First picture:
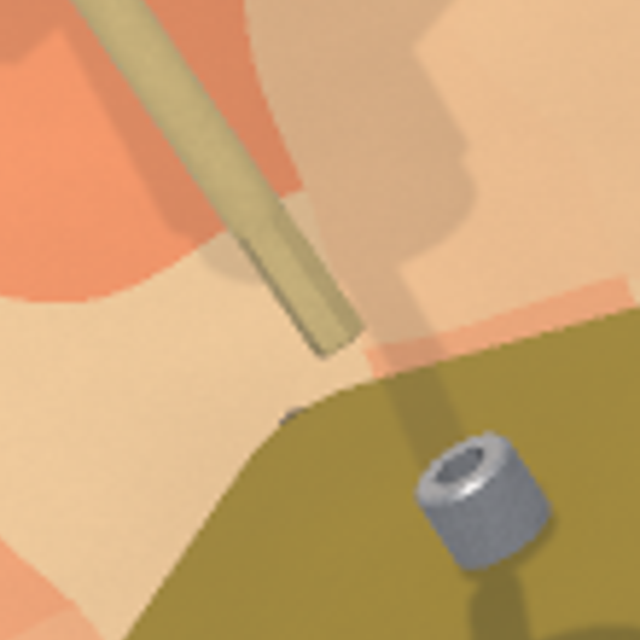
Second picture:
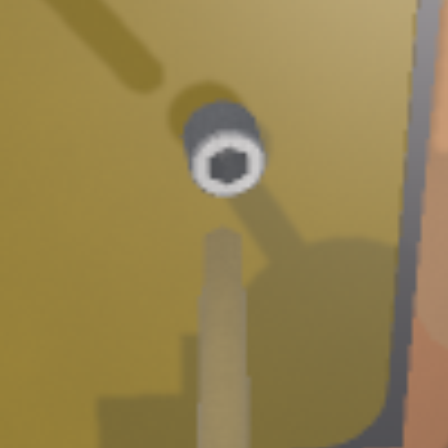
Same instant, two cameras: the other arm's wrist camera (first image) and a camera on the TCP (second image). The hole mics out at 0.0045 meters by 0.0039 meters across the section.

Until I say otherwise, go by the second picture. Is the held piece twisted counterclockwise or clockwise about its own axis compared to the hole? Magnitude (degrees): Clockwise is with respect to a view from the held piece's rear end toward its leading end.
Hard to tell from this view: probably between 21° clockwise and 9° counterclockwise. A closer look or another angle would help.
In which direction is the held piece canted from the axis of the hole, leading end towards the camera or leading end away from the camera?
away
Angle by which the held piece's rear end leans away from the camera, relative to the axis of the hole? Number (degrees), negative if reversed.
-9
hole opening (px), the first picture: (460, 466)
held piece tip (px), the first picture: (342, 343)
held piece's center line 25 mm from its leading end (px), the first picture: (134, 38)
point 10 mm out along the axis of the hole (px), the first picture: (385, 351)
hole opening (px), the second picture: (228, 165)
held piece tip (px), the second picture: (223, 243)
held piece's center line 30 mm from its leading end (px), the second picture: (223, 418)
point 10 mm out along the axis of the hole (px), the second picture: (243, 223)
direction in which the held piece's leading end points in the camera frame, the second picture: [0.00, -0.53, 0.85]
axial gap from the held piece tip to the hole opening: 11.9 mm
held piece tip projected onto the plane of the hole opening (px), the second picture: (206, 174)
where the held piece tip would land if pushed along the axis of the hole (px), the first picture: (431, 479)
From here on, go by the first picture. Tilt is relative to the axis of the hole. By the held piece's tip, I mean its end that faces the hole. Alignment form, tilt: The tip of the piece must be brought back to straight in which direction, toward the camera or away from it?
The tip must be brought back 11° away from the camera.
